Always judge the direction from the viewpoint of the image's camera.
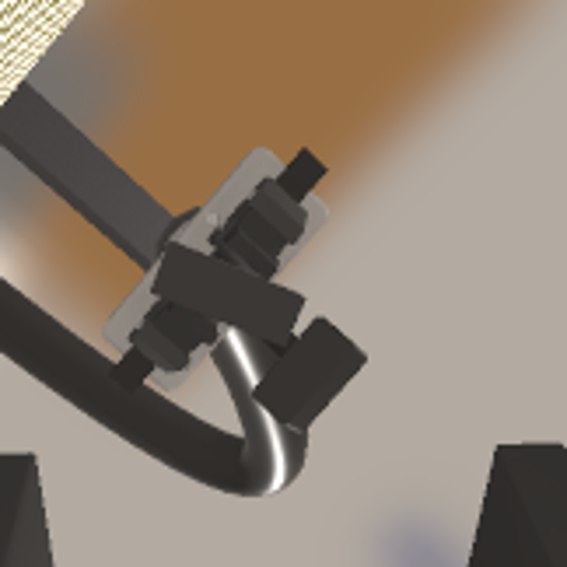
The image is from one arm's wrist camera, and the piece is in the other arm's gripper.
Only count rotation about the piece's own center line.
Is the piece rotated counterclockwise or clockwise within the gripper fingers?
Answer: counterclockwise
